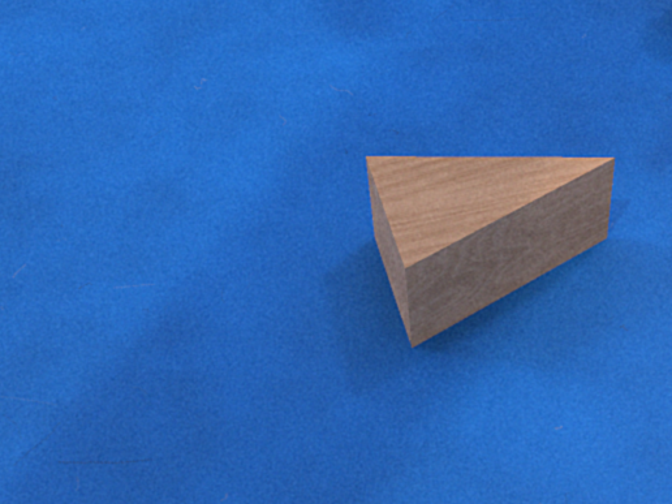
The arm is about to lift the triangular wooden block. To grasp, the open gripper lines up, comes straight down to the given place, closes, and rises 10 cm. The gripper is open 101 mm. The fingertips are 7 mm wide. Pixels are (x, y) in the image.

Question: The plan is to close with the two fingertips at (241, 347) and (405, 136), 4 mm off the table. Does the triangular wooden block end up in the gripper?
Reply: No
